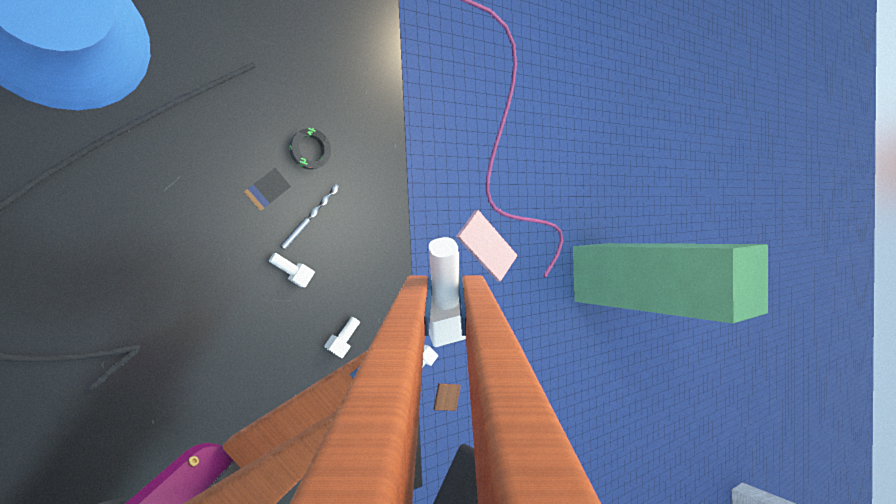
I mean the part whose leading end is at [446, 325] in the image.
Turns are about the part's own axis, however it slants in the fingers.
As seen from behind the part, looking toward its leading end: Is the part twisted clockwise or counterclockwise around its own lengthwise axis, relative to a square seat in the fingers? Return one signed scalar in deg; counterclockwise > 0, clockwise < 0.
+18
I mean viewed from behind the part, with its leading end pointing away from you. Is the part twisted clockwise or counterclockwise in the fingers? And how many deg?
Counterclockwise, 18 degrees
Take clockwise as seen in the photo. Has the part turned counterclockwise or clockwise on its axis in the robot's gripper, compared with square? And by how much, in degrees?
Counterclockwise, 18 degrees
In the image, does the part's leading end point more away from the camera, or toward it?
Away
